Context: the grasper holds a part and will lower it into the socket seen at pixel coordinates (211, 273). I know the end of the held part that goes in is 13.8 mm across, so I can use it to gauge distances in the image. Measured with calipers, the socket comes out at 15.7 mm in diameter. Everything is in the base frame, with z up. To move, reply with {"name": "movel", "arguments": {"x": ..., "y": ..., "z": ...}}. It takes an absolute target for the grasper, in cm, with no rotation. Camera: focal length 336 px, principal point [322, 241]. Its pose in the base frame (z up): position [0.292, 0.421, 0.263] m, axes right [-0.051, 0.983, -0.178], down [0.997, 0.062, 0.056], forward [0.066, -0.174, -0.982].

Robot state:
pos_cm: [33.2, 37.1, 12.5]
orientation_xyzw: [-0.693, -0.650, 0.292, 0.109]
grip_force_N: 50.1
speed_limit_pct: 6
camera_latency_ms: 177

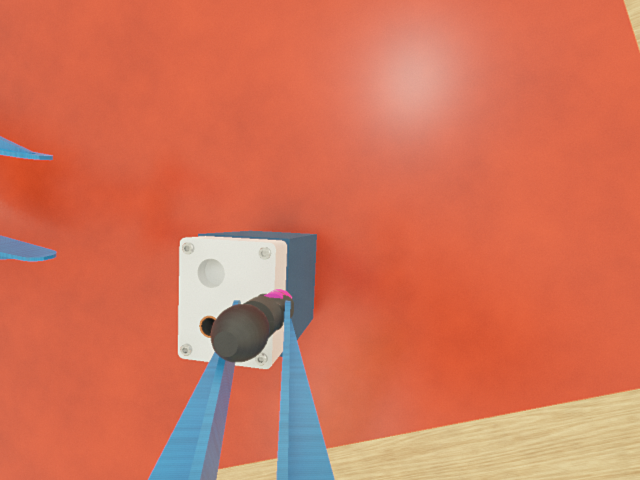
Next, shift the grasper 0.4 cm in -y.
{"name": "movel", "arguments": {"x": 33.2, "y": 36.7, "z": 12.5}}
